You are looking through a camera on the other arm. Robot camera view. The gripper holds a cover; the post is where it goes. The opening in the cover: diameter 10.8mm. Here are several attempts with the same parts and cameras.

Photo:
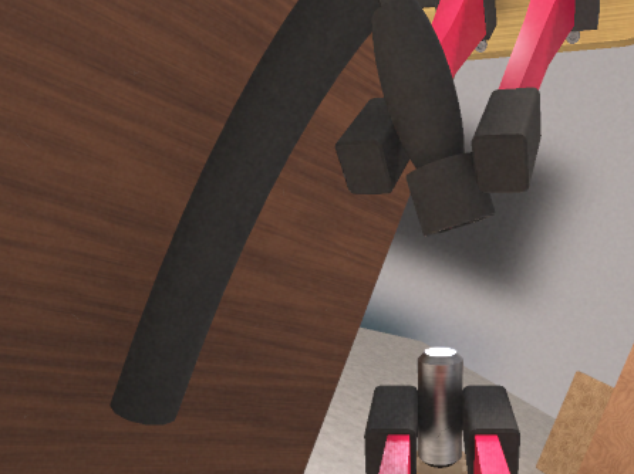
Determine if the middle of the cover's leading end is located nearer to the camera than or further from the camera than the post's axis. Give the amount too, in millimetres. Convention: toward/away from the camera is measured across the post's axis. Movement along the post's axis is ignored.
Nearer, 5.2 mm
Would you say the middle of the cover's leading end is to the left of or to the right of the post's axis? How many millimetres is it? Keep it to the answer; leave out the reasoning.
Right, 3.8 mm
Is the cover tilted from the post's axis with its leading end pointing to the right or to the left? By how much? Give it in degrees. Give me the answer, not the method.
Right, 17 degrees
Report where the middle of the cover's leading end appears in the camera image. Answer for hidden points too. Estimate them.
[459, 225]
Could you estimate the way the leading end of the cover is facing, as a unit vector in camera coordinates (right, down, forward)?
[0.30, 0.95, 0.10]

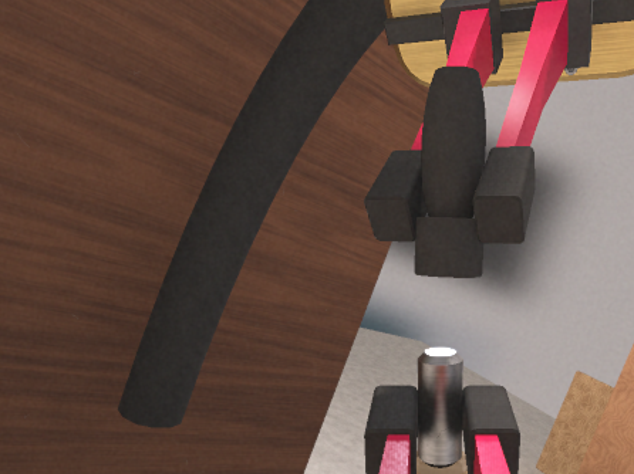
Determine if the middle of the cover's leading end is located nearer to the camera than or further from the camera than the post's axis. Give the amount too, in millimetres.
Further, 3.8 mm
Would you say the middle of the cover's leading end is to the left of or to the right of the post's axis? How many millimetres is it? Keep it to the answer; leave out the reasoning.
Right, 1.6 mm
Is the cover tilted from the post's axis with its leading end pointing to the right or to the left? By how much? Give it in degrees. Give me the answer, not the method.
Left, 2 degrees
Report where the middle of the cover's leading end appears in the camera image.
[448, 275]
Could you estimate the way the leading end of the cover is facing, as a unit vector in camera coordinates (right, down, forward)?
[-0.04, 0.99, 0.13]

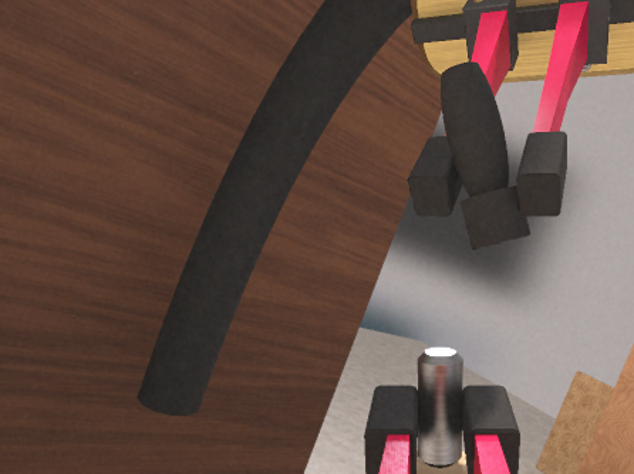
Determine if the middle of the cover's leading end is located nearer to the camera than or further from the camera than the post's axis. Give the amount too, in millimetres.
Further, 21.6 mm
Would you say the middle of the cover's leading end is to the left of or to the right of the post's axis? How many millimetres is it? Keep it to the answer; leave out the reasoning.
Right, 13.6 mm
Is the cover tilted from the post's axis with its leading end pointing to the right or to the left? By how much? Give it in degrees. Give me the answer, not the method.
Right, 15 degrees
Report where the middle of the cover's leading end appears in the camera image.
[501, 242]
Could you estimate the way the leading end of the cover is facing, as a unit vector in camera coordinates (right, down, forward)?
[0.25, 0.96, 0.11]

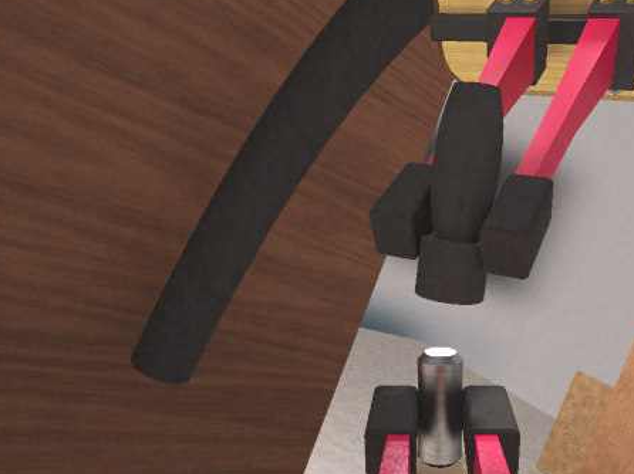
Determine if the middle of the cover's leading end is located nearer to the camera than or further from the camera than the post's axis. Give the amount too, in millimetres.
Further, 0.4 mm
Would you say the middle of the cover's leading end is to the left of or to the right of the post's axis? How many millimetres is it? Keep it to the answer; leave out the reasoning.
Right, 1.8 mm
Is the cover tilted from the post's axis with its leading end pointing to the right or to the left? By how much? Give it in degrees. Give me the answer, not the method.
Left, 7 degrees
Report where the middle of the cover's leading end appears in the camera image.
[448, 296]
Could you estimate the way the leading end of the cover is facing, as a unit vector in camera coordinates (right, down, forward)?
[-0.12, 0.96, 0.23]
